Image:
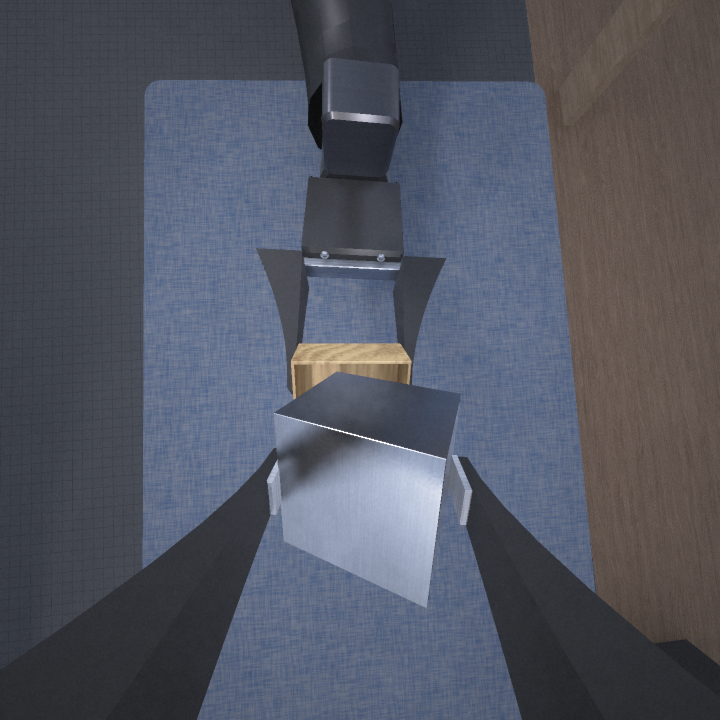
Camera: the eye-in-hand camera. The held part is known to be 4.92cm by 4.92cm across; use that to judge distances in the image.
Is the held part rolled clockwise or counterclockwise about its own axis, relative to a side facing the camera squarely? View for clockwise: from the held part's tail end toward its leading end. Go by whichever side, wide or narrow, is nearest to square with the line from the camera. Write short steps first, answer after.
Across its leading end, its midline runs from [337, 423] to [453, 453]
Square to the camera, that would run from [340, 405] to [445, 473]
So it's rolled about 23° counterclockwise
=> counterclockwise

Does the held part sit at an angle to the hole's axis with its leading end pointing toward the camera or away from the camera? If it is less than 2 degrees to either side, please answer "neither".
away

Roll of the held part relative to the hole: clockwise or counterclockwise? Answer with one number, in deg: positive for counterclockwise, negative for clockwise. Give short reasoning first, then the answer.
Across its leading end, its midline runs from [337, 423] to [453, 453]
Matched to the hole, that would run from [337, 423] to [452, 454]
So it's rolled about 1° counterclockwise
=> 1

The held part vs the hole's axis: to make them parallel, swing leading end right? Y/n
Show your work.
Leading end at [390, 437]
30 mm back along its center line: [360, 487]
If it were straight, that would be at [406, 498]
The difference has a component of 43.2 px left
At about 3.23 px/mm, that's 43.2 / 3.23 = 13.4 mm
Its tail end leans asin(13.4 / 30) = 27° that way, so its leading end points right
=> no

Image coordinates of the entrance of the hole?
[351, 413]

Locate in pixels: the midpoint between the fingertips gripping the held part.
[368, 465]

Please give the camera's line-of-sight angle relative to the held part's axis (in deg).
36 degrees

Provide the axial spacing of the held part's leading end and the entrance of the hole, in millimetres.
19.1 mm

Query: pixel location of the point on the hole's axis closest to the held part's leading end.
[352, 439]

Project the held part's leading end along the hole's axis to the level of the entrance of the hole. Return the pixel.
[383, 412]
